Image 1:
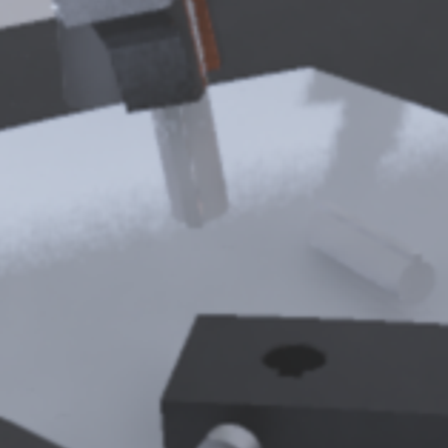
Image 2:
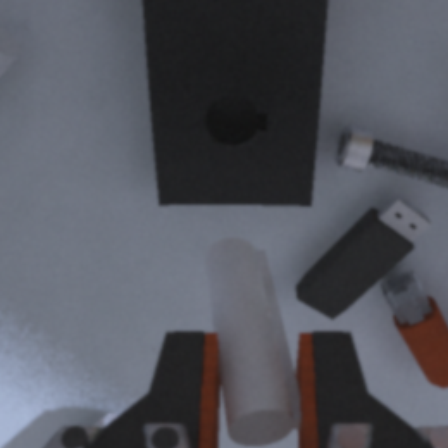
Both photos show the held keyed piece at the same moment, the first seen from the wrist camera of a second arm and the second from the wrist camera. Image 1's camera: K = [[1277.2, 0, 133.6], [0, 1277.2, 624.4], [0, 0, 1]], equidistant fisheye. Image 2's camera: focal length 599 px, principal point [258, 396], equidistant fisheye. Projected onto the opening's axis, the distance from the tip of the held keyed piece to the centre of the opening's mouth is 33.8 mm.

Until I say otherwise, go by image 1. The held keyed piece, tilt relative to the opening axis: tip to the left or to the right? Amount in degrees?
6 deg right

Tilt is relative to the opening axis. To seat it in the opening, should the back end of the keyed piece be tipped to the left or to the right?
right

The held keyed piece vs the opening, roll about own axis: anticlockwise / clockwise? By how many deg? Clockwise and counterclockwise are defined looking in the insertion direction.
1 deg anticlockwise

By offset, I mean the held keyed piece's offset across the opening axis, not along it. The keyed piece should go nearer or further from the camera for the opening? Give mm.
Nearer, 2.6 mm.

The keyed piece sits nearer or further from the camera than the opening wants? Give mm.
Further, 2.6 mm.

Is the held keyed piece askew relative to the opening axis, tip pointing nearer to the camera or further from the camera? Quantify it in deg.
8 deg further
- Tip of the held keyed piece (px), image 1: [200, 209]
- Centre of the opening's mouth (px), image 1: [294, 357]
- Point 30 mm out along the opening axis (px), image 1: [290, 227]
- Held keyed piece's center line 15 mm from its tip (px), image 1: [188, 144]
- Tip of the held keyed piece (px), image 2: [230, 257]
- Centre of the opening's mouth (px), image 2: [232, 122]
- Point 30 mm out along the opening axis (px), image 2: [228, 179]
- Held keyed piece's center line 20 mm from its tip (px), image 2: [241, 322]
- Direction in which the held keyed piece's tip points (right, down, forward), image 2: [-0.15, -0.81, 0.57]
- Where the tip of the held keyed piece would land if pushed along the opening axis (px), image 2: [234, 183]
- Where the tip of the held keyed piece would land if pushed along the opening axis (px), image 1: [210, 354]
